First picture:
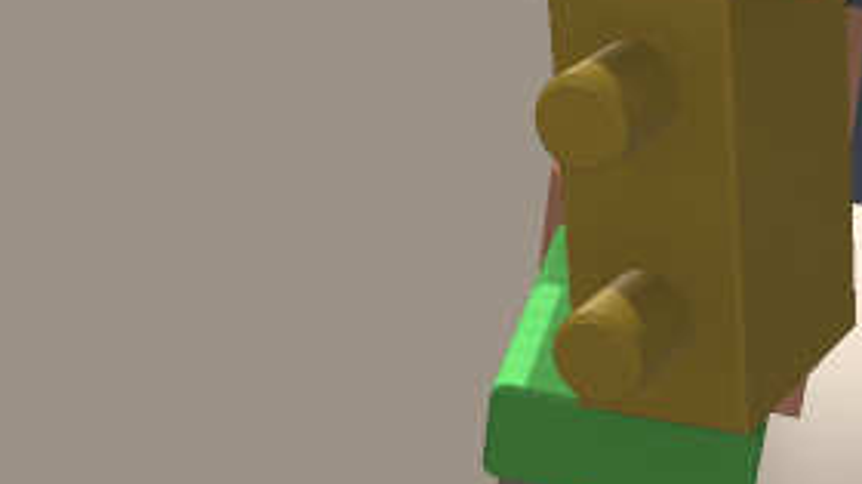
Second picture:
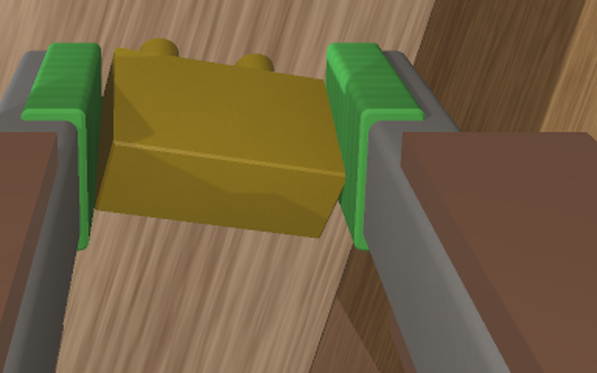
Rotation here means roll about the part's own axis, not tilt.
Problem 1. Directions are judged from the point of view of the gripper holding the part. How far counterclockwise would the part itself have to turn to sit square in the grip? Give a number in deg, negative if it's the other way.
13
